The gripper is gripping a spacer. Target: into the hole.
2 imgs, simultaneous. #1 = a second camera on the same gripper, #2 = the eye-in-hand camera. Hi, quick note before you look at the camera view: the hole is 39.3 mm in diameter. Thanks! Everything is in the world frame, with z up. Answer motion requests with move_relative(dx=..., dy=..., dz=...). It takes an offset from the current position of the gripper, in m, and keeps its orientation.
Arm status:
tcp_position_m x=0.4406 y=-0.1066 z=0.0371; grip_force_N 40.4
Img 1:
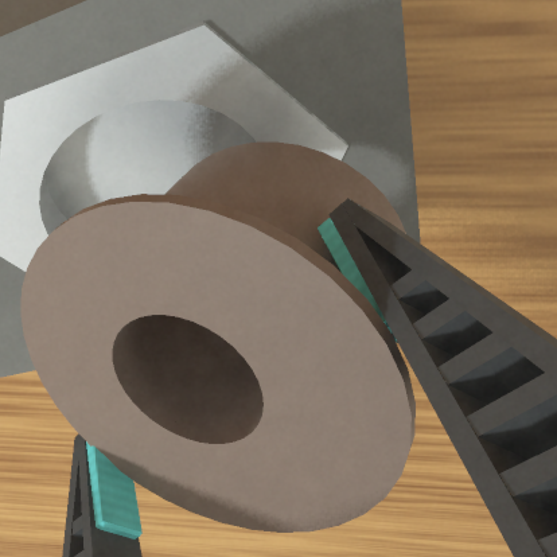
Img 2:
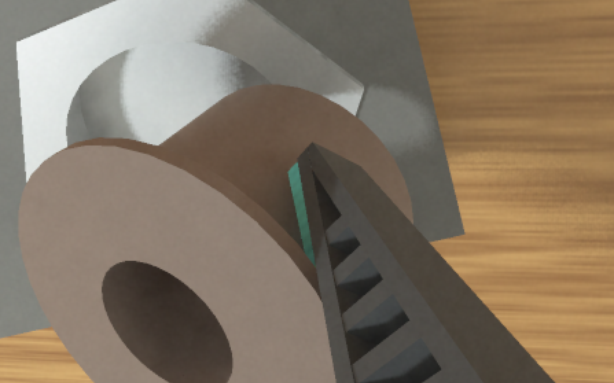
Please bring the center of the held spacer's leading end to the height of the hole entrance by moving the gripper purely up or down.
move_relative(dx=0.0000, dy=0.0000, dz=-0.0110)
